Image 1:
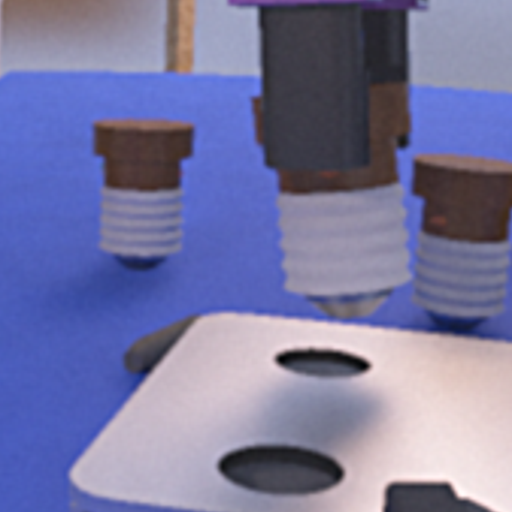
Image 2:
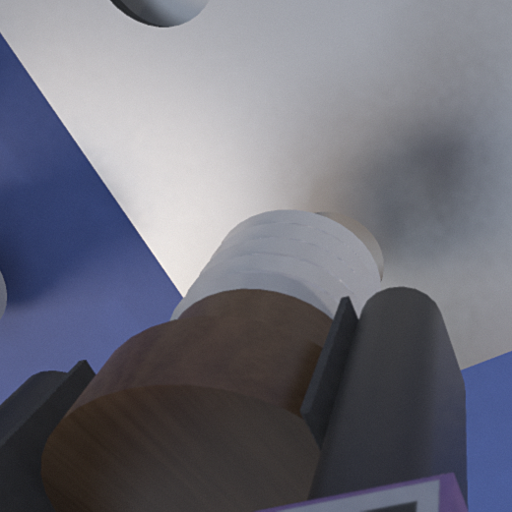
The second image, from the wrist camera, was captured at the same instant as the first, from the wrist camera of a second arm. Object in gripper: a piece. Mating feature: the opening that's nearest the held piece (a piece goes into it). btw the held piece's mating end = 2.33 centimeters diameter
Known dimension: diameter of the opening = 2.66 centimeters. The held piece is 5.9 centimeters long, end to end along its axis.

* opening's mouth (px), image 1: x=322, y=362
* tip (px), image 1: x=350, y=313
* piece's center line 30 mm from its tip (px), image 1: x=340, y=200
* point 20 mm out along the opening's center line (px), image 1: x=328, y=289
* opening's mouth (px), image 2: x=329, y=263
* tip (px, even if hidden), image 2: x=307, y=260
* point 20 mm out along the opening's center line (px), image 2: x=307, y=299
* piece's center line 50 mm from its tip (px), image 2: x=232, y=447
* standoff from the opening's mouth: 14.8 mm
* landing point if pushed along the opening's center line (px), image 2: x=324, y=237
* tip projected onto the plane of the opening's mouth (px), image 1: x=346, y=366

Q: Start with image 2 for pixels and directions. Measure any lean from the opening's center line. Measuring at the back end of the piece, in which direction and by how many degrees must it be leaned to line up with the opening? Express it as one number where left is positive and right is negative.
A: +2.4°

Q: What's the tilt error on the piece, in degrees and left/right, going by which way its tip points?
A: 2.4° left

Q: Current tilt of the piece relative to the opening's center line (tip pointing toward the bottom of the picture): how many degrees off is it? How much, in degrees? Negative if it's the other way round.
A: -9.3

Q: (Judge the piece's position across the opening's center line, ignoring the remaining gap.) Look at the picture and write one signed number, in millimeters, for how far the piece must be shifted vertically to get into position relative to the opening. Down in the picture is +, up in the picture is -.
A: +6.7 mm

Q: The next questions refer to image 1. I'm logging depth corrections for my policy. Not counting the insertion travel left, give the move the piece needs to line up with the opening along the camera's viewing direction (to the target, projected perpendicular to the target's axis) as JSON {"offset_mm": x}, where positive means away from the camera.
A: {"offset_mm": 2.5}
